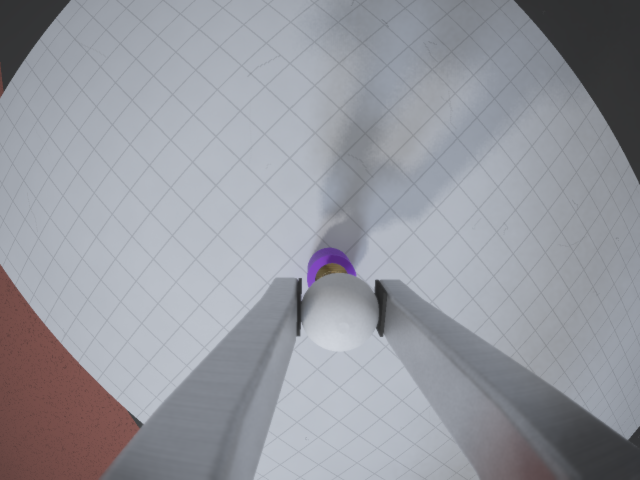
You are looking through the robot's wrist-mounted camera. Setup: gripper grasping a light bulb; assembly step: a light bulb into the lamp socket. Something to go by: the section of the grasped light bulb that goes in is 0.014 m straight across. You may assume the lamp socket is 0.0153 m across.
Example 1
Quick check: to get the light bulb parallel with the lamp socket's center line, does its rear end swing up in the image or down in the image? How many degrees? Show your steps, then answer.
Leading end at [333, 285]
30 mm back along its center line: [339, 311]
If it were straight, that would be at [339, 308]
The difference has a component of 3.1 px down in the image
At about 2.76 px/mm, that's 3.1 / 2.76 = 1.1 mm
Its rear end leans asin(1.1 / 30) = 2° that way, so its leading end points up in the image
Answer: 2° up
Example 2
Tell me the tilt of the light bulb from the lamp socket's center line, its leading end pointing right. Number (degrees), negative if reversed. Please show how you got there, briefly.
Leading end at [333, 285]
30 mm back along its center line: [339, 311]
If it were straight, that would be at [339, 308]
The difference has a component of 0.0 px right
At about 2.93 px/mm, that's 0.0 / 2.93 = 0.0 mm
Its rear end leans asin(0.0 / 30) = 0° that way
Answer: 0
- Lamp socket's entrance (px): [332, 279]
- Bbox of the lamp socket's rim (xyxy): [315, 263, 348, 295]
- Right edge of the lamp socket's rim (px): [348, 279]
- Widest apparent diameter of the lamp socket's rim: 34 px
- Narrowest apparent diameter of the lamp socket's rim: 32 px
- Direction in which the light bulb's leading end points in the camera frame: [-0.03, -0.17, 0.99]
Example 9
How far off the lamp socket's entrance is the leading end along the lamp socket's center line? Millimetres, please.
Unclear when looking along the axis: about 7 to 23 mm. A look from the side would settle it.
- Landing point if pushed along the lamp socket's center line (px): [332, 280]
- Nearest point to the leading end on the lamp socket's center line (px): [333, 285]
